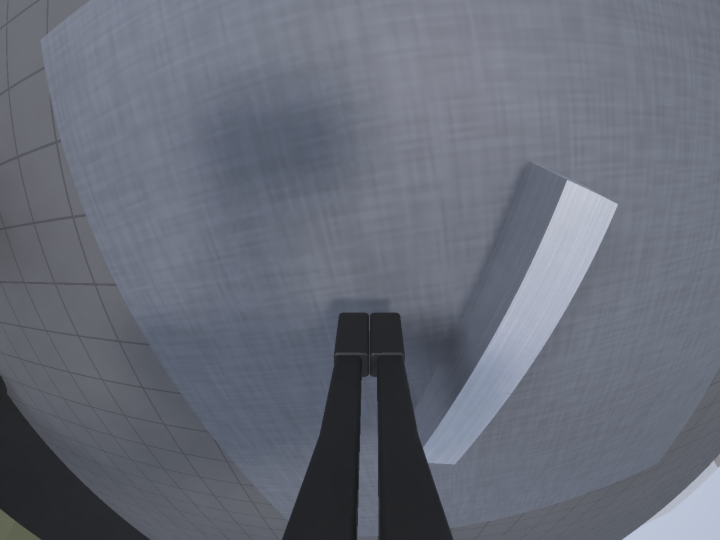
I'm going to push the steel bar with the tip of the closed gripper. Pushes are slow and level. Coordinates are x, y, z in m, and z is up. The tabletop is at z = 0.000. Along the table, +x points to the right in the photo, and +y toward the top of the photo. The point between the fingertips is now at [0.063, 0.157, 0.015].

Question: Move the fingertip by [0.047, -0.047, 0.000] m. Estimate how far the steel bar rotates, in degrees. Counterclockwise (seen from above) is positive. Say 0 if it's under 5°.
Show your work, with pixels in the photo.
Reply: The push goes from [369, 323] to [469, 404].
In the photo, it goes mostly right.
The center of mass is at [494, 344].
The push's line passes below the center of mass.
Pushing right, below the center of mass, turns it counterclockwise.
Answer: 21

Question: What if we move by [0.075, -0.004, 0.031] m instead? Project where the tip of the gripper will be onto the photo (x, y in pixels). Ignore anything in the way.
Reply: [584, 380]
